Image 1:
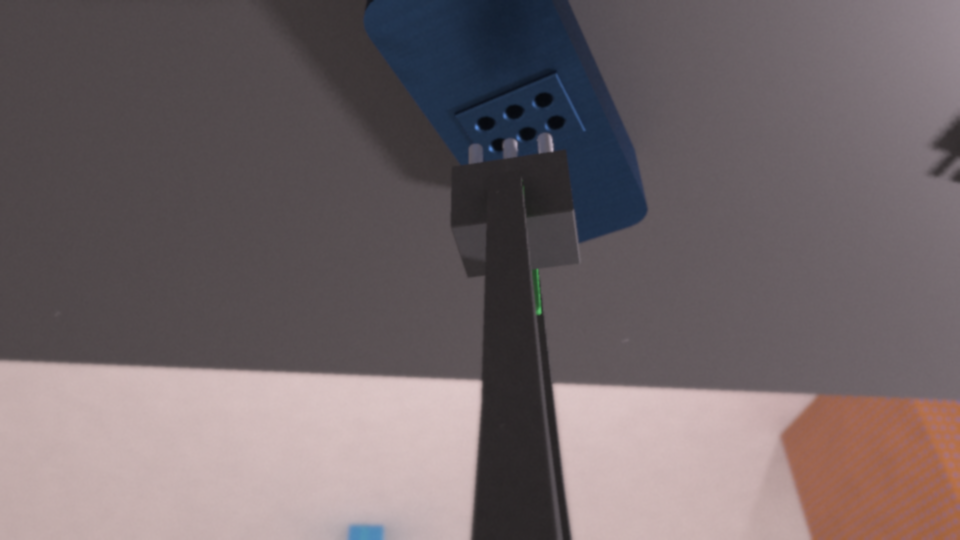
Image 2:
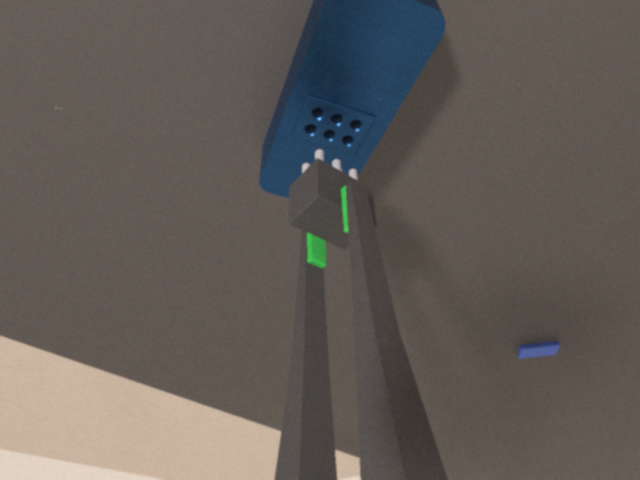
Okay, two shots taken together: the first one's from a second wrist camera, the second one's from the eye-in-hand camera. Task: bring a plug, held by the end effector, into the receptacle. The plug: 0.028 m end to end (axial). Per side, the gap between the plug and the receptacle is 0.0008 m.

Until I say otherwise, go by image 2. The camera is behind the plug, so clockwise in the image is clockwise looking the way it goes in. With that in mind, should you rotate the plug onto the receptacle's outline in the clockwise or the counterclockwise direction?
Rotate it in the counterclockwise direction.

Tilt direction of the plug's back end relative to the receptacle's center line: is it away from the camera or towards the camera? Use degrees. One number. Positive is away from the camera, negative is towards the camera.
0

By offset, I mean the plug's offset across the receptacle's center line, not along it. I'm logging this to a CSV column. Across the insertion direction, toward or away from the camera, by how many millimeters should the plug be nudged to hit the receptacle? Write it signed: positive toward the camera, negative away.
5.5

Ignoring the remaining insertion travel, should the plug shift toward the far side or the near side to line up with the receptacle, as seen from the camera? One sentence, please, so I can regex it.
It should shift toward the near side.
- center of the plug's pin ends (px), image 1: (512, 156)
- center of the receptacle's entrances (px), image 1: (520, 124)
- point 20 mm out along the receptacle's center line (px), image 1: (524, 178)
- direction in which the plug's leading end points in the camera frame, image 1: [-0.01, -0.77, 0.64]
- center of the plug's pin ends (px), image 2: (329, 169)
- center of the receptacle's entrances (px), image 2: (333, 127)
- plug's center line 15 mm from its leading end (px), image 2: (331, 197)
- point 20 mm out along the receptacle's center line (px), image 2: (335, 161)
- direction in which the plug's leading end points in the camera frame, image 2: [-0.01, -0.78, 0.62]
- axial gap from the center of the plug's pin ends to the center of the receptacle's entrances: 17.9 mm
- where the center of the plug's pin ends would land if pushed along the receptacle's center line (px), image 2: (328, 139)
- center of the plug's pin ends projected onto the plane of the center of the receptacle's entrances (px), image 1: (509, 108)
